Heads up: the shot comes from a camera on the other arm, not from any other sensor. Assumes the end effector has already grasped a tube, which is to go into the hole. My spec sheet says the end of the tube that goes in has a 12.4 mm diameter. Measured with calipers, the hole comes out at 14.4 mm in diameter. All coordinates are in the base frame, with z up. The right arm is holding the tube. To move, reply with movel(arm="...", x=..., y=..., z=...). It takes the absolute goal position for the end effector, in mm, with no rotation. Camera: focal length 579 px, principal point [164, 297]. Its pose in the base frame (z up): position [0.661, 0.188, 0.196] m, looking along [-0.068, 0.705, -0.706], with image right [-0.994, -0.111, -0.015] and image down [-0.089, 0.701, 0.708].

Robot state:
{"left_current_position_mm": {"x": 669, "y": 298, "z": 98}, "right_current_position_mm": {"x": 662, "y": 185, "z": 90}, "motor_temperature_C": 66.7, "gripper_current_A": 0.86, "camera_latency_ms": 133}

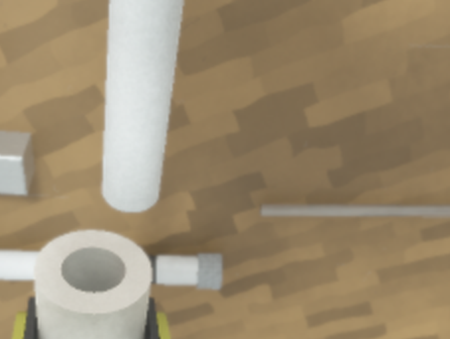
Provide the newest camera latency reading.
133 ms
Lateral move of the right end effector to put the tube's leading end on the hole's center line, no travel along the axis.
movel(arm="right", x=669, y=185, z=102)
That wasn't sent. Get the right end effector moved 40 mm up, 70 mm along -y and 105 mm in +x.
movel(arm="right", x=767, y=115, z=130)
